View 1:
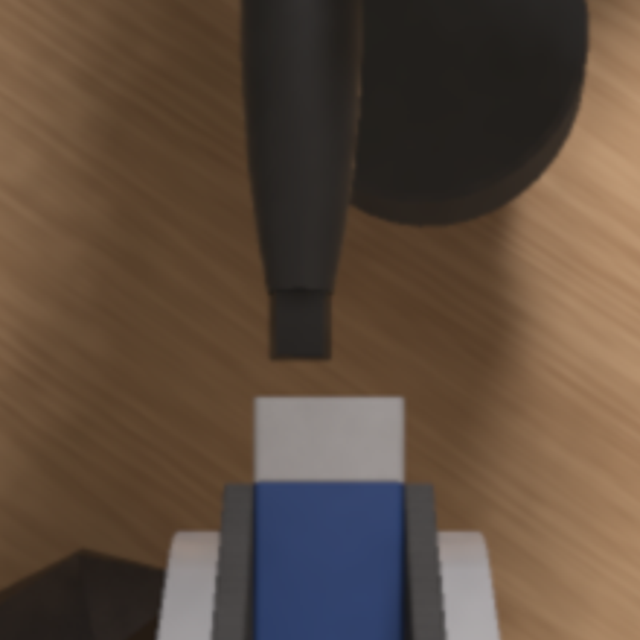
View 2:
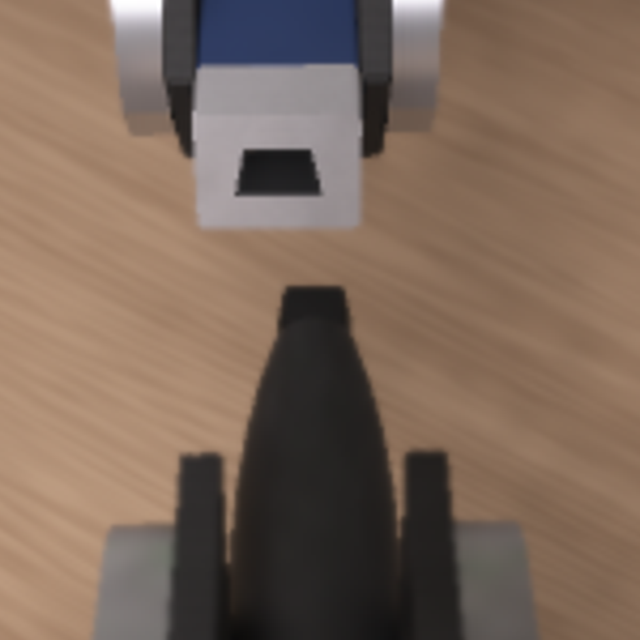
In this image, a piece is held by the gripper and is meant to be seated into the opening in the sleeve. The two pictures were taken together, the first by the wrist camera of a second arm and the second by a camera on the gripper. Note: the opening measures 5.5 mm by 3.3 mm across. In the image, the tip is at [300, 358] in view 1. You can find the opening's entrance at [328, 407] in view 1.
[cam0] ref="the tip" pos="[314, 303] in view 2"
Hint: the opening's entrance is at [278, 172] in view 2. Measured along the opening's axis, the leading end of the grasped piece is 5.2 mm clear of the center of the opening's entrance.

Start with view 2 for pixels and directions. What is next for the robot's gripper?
Tilt the piece's back end 3° away from the camera, pivoting on its tip. Move the piece 0.2 cm left and 0.7 cm toward the camera. Then slide it straight in.
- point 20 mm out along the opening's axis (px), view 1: [328, 148]
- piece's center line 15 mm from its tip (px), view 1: [300, 173]
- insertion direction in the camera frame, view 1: [0.00, 1.00, -0.01]
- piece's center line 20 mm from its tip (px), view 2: [314, 487]
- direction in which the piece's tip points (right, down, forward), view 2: [0.00, -0.68, 0.73]
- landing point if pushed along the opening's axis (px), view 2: [313, 258]
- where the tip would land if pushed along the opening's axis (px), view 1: [300, 421]
